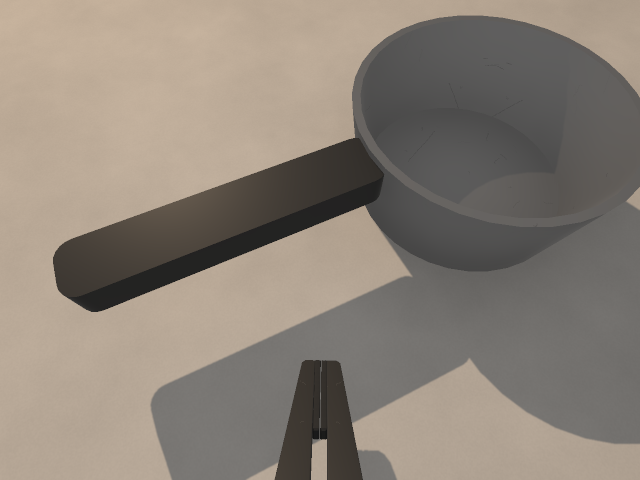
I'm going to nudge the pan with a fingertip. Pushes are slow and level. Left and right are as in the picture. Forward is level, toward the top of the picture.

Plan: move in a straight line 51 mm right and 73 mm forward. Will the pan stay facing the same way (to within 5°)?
Yes.
